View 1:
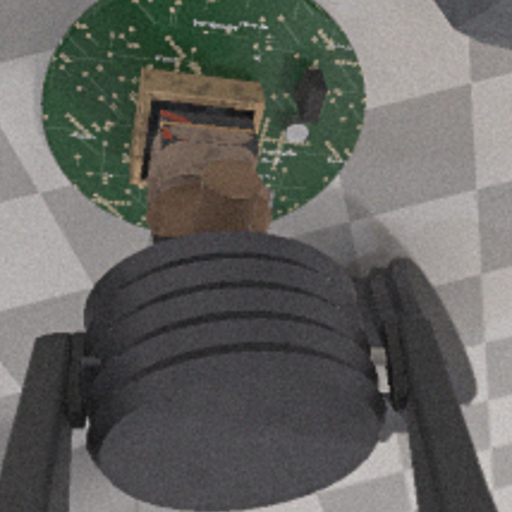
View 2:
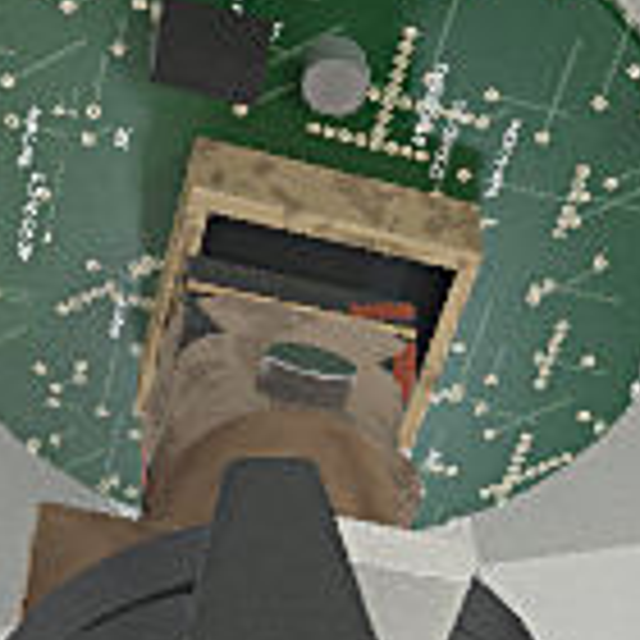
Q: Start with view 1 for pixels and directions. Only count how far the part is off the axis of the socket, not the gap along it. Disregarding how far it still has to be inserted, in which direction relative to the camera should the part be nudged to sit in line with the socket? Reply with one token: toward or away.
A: away
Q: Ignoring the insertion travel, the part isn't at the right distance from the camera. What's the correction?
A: Move it farther from the camera.
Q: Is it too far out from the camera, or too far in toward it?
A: Too far in toward the camera, 2 mm.
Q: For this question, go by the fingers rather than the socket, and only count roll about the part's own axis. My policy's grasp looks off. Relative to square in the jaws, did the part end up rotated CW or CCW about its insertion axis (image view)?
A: CW
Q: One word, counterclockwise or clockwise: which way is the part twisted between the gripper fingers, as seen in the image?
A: clockwise
